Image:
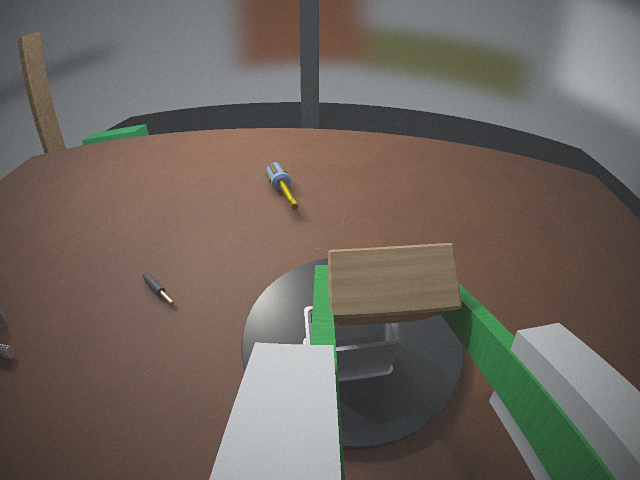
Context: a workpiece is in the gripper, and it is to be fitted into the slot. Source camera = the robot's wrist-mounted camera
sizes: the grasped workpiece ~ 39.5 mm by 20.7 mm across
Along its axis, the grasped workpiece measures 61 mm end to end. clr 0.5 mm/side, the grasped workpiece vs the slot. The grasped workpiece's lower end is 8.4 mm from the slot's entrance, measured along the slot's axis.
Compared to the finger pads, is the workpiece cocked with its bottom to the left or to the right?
Right
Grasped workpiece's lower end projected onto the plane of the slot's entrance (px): (375, 313)
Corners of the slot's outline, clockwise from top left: (310, 311), (386, 303), (396, 337), (313, 347)
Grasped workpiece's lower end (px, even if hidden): (378, 303)
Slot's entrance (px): (352, 324)

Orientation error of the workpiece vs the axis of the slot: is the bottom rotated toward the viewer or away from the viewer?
Away

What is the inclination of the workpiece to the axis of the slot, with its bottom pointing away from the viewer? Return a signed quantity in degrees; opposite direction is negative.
32
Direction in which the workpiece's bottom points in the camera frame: [0.11, 0.33, 0.94]
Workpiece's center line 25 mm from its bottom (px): (383, 296)

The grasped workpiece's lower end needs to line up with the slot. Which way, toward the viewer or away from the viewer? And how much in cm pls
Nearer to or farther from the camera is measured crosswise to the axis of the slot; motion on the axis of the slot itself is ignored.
0.99 cm toward

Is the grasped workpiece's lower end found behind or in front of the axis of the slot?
Behind
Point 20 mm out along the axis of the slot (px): (356, 300)

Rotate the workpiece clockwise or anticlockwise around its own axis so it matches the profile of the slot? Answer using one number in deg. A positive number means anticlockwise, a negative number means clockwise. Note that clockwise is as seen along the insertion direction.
6
